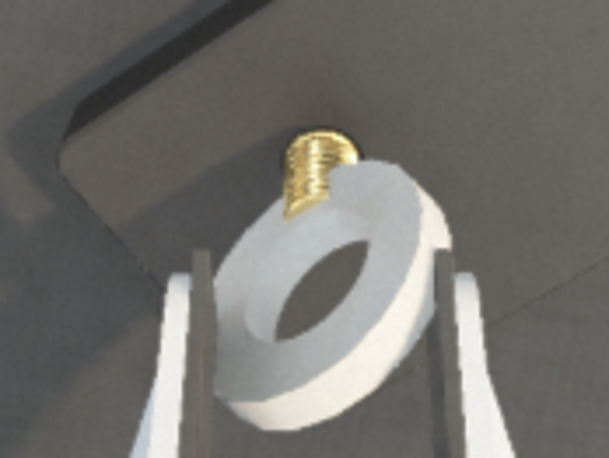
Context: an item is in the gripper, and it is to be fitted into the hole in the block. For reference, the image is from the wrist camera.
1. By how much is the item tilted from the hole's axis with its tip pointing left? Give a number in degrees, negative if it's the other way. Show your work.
Tip at (321, 158)
30 mm back along its center line: (320, 374)
If it were straight, that would be at (307, 332)
The difference has a component of 16.1 px right
At about 11.18 px/mm, that's 16.1 / 11.18 = 1.4 mm
Its rear end leans asin(1.4 / 30) = 3° that way, so its tip points left
So: 3
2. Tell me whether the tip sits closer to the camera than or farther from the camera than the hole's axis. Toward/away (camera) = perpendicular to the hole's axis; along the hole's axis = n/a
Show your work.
Tip at (321, 158), hole at (322, 164)
Gap along the axis ≈ 2.2 mm
Pushed straight in, it lands at (322, 148)
Its miss has a component of 16.0 px closer to the camera
Scale that way ≈ 7.92 px/mm
Offset = 16.0 / 7.92 = 2.0 mm
So: closer
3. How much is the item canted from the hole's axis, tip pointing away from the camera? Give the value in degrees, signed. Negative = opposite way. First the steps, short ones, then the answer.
Tip at (321, 158)
30 mm back along its center line: (320, 374)
If it were straight, that would be at (307, 332)
The difference has a component of 44.3 px farther from the camera
At about 9.31 px/mm, that's 44.3 / 9.31 = 4.8 mm
Its rear end leans asin(4.8 / 30) = 9° that way, so its tip points closer to the camera
So: -9
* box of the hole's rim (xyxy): [282, 128, 362, 199]
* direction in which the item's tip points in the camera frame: [0.00, -0.47, 0.88]
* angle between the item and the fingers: 16 degrees
